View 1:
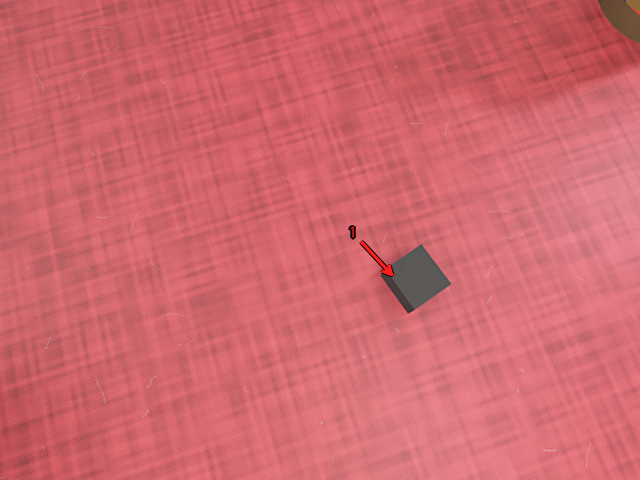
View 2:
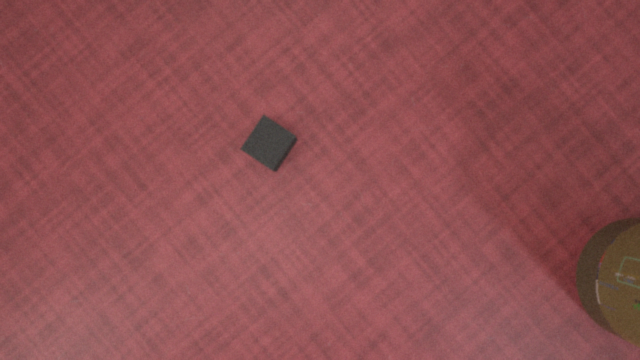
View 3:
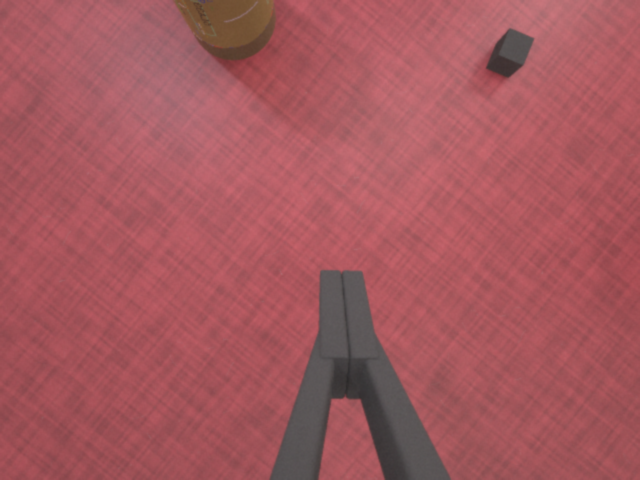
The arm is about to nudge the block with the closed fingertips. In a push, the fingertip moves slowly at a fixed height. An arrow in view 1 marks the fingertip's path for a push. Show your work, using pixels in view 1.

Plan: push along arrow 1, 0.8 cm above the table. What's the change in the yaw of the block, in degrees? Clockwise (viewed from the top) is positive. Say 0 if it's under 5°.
Center of mass: (414, 279)
Path: (362, 242) to (391, 274)
Looking along the push, its line passes 0.6 cm right of the center of mass.
Pushing on the right turns it counterclockwise.
Answer: -22
